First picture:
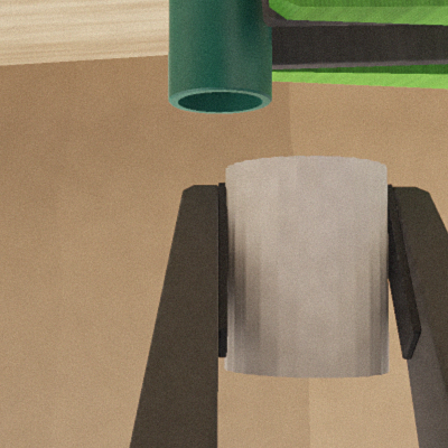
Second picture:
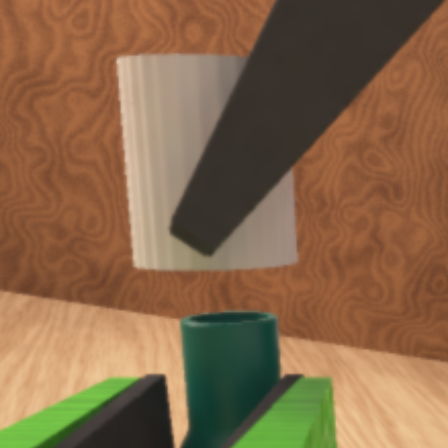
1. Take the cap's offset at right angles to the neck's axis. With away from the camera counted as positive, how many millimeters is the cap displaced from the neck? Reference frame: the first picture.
0.9 mm
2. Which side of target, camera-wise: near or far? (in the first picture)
Far.
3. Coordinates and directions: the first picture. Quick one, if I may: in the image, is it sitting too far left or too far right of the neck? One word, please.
right
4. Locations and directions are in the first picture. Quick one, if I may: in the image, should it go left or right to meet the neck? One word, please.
left
